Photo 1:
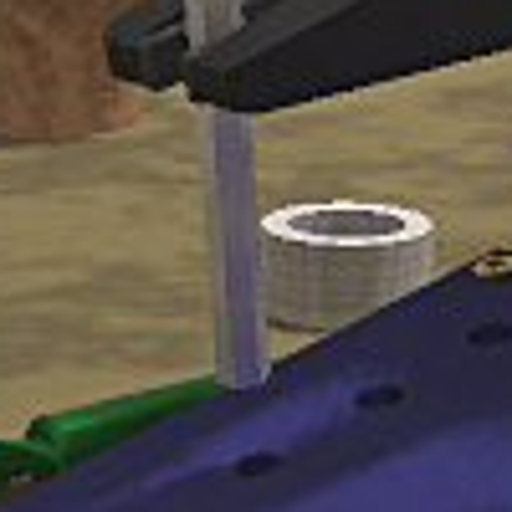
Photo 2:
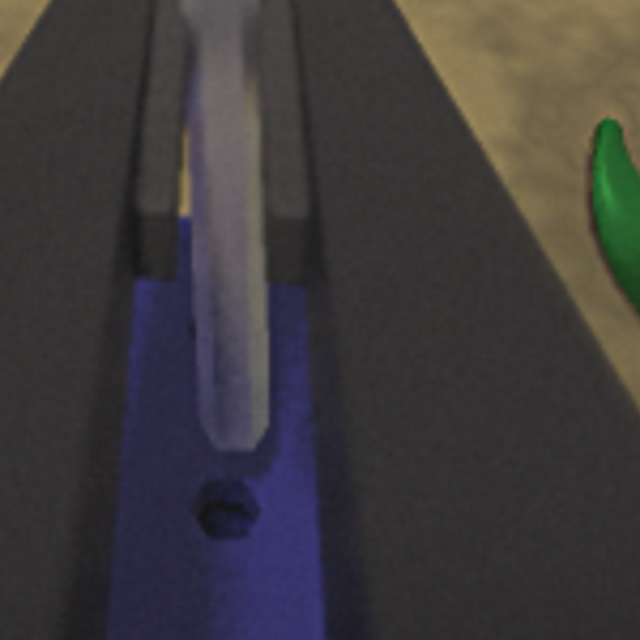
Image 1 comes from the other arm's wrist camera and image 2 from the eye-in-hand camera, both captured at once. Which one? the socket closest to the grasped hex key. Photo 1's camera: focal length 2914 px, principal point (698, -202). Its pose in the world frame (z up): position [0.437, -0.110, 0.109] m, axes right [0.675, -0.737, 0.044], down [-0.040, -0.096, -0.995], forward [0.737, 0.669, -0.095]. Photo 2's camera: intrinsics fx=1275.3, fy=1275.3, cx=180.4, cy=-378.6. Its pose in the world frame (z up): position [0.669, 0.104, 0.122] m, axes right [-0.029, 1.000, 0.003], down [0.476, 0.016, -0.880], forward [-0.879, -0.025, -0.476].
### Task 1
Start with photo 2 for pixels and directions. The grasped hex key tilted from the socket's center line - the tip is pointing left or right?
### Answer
Right
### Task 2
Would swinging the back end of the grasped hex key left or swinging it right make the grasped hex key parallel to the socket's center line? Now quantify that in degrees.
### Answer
2° right
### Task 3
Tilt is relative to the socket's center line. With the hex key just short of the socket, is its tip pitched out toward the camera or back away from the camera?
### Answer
Back away from the camera
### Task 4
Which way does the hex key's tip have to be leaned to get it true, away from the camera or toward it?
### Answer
Toward
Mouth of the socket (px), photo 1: (255, 463)
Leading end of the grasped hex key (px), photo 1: (244, 380)
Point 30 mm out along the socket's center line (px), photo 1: (213, 178)
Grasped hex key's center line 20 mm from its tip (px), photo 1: (228, 188)
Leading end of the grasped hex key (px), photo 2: (234, 425)
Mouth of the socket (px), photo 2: (225, 506)
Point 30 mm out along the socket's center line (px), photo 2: (230, 177)
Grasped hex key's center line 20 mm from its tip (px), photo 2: (227, 210)
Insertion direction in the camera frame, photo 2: [0.00, 0.96, 0.28]
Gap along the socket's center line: 8.5 mm
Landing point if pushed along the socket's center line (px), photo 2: (233, 512)
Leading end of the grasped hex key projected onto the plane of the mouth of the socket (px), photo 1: (256, 459)
